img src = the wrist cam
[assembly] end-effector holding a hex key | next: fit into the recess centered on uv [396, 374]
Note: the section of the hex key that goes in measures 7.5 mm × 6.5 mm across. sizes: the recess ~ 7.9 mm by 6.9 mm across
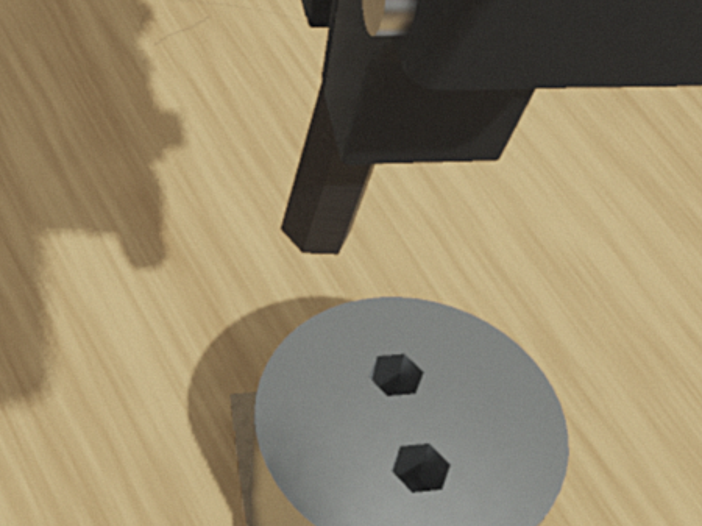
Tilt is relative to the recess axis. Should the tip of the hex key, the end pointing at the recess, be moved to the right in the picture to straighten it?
Yes
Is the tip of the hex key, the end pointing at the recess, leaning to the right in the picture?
No
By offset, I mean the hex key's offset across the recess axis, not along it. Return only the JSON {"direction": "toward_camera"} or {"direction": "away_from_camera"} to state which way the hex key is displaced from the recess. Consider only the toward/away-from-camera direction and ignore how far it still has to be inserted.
{"direction": "toward_camera"}
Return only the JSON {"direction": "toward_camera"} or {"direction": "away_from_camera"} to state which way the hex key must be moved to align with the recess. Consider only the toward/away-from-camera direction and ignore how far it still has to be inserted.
{"direction": "away_from_camera"}
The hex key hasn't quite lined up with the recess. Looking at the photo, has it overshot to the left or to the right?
It has overshot to the left.
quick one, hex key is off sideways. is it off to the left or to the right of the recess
to the left
